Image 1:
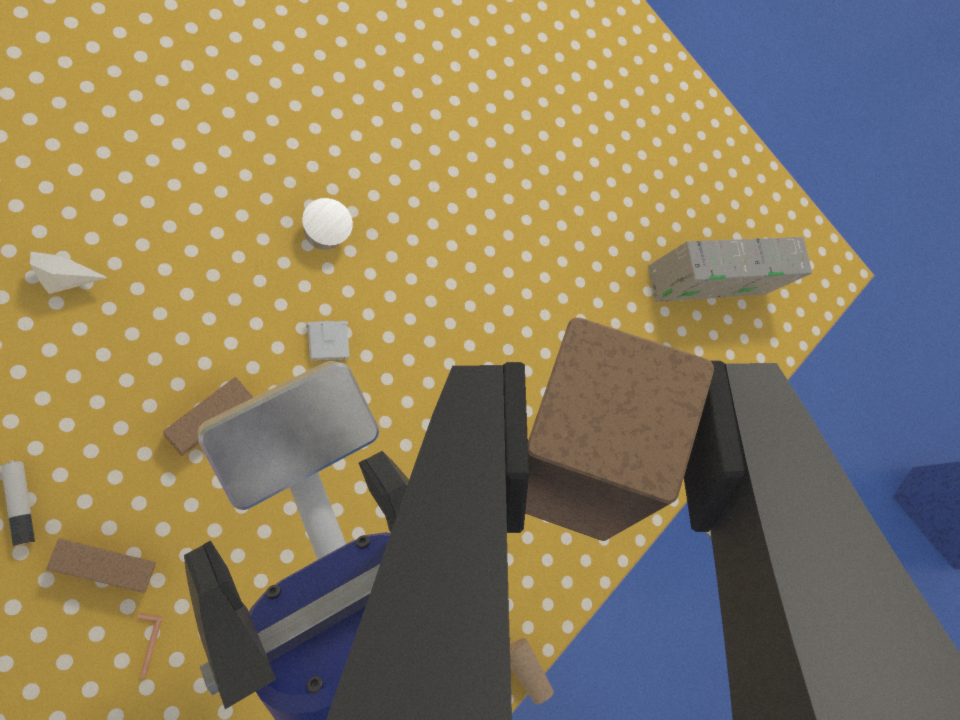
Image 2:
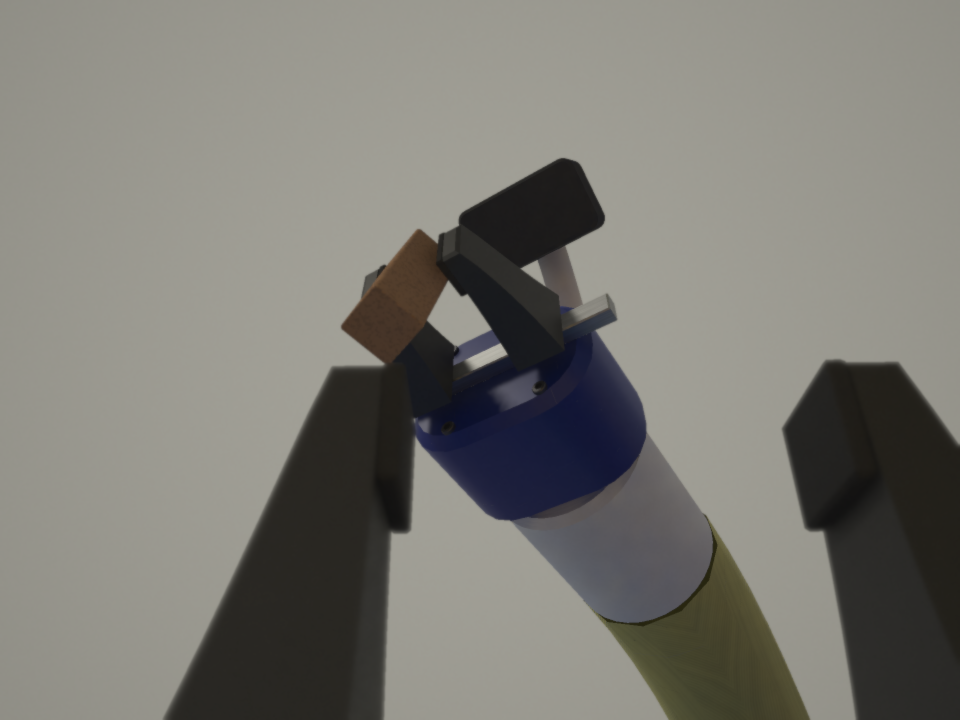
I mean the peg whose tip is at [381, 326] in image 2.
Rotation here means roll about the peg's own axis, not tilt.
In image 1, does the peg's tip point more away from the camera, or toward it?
away
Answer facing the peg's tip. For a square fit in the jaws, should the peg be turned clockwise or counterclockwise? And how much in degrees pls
clockwise, 19.8 degrees
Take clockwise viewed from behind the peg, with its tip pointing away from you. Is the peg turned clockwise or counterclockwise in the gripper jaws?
clockwise
